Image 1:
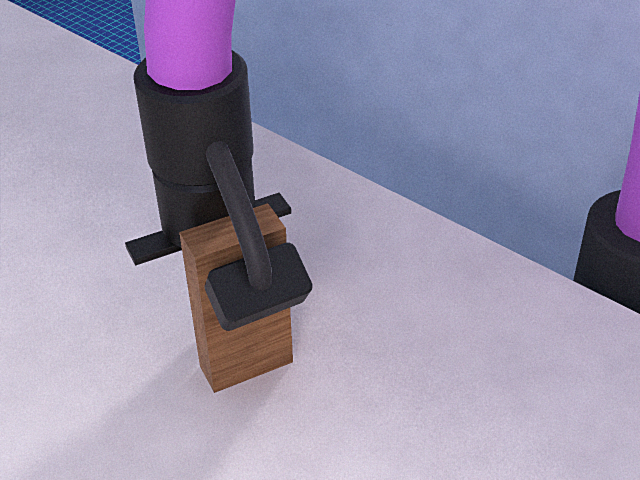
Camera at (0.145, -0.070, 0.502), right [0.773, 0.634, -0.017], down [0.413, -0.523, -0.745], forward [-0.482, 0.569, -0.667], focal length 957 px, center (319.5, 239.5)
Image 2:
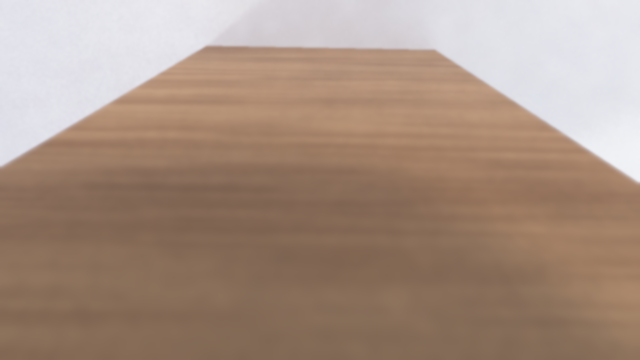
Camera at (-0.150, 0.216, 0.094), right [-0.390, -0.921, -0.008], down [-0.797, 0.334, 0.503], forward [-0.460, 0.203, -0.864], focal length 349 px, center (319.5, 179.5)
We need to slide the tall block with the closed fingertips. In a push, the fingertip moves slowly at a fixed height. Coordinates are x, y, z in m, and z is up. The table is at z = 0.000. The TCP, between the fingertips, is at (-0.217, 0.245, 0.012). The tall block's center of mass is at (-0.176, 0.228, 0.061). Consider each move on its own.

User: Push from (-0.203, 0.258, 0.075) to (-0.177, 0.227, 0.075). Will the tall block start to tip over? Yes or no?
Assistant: Yes

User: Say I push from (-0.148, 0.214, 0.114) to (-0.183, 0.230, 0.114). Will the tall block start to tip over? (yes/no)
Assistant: yes
